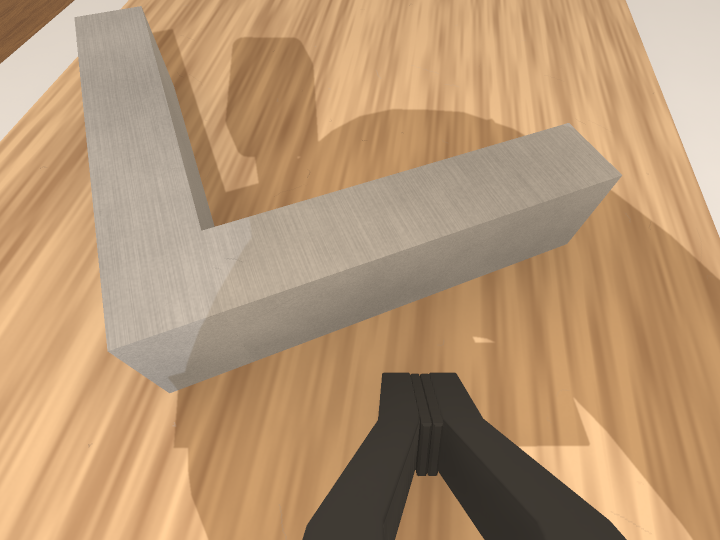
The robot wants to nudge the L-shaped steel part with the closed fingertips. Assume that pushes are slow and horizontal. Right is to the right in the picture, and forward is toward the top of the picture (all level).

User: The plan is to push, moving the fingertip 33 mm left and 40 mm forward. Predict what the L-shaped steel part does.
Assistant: It slides along with almost no turn.
